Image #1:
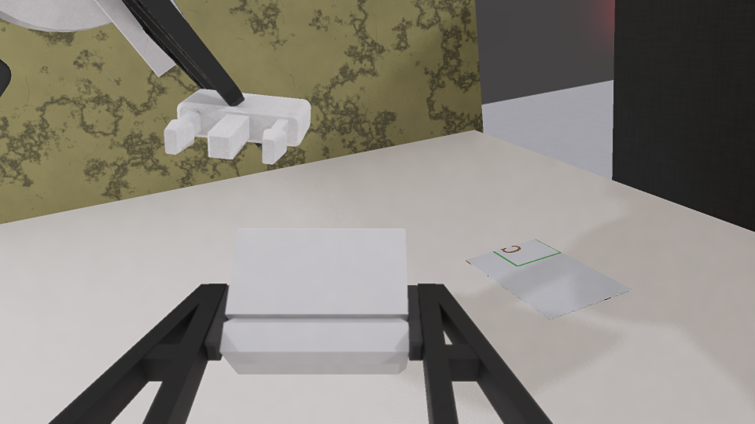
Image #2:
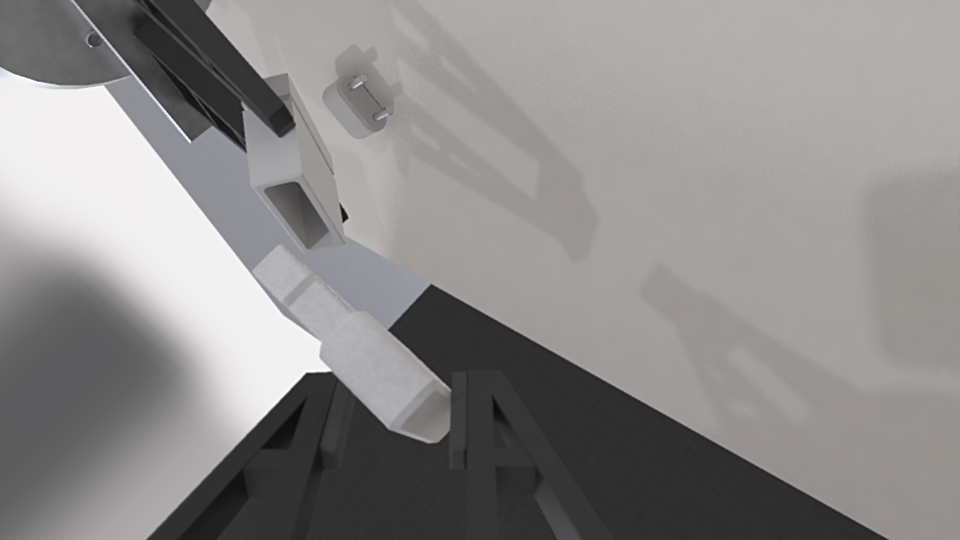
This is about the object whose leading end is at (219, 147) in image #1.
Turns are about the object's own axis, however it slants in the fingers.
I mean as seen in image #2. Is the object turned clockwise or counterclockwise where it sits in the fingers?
counterclockwise

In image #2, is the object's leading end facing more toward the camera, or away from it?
away

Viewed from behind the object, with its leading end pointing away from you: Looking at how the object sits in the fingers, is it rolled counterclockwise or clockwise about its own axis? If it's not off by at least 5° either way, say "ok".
counterclockwise

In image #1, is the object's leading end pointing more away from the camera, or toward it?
toward

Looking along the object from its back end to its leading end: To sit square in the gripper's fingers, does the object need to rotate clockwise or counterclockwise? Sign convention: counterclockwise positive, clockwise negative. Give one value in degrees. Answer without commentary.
-10
